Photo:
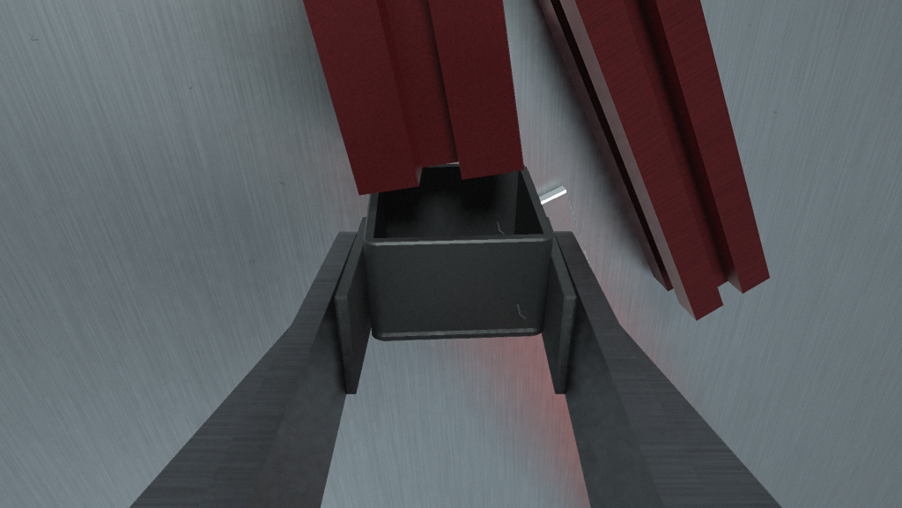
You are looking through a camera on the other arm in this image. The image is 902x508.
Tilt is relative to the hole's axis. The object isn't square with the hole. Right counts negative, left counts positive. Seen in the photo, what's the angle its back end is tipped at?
10°
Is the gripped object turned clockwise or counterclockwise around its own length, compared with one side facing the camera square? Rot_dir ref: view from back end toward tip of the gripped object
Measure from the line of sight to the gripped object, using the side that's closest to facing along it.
clockwise
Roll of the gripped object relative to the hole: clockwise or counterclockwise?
clockwise
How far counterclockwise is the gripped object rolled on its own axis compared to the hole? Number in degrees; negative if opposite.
-5
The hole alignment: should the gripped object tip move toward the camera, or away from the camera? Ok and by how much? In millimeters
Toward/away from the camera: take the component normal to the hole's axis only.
away, 0.5 mm
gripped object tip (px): (443, 151)
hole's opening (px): (454, 197)
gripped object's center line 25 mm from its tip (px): (417, 20)
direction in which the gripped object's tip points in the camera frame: [0.18, 0.84, 0.51]
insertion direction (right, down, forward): [-0.01, 0.85, 0.53]
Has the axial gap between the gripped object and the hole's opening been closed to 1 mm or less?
no
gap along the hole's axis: 10.5 mm
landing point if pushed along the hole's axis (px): (444, 198)
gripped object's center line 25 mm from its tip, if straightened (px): (442, 18)
